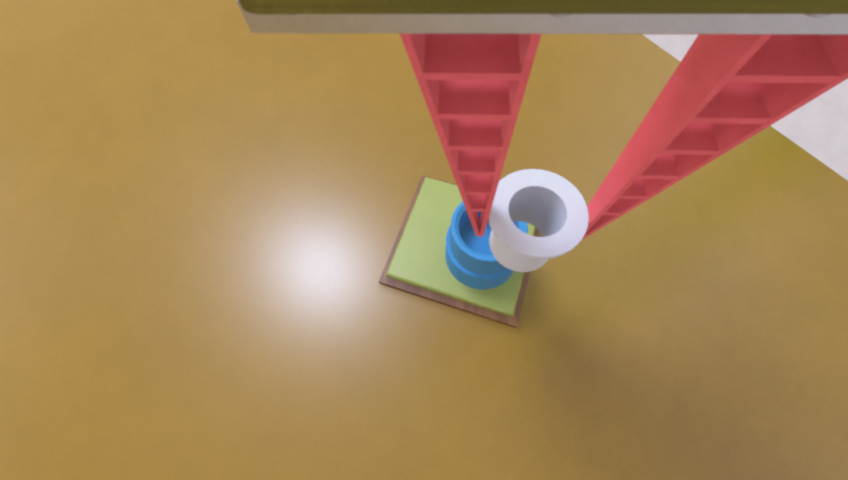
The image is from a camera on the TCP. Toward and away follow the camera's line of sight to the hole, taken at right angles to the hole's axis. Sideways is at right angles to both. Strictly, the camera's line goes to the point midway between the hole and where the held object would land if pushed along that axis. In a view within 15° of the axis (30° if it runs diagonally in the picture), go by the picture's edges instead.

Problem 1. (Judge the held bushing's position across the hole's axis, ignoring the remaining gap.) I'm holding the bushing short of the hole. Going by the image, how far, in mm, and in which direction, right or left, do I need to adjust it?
16 mm, left
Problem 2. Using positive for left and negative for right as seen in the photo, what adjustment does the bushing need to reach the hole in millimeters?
+16 mm
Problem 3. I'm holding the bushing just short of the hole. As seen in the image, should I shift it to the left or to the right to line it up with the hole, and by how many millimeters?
To the left, 16 mm
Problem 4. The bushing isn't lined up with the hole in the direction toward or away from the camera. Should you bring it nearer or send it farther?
Farther
